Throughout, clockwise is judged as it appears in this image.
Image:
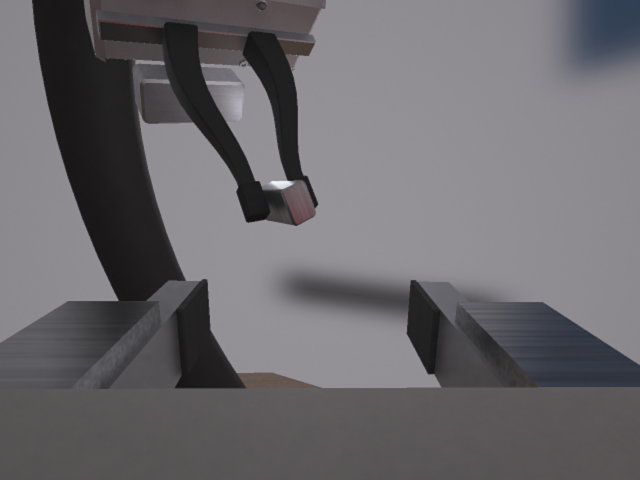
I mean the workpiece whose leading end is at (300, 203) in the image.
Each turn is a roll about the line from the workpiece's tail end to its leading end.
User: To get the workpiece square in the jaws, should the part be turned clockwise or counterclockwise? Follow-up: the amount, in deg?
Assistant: 17° clockwise
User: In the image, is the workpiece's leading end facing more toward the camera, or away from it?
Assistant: toward
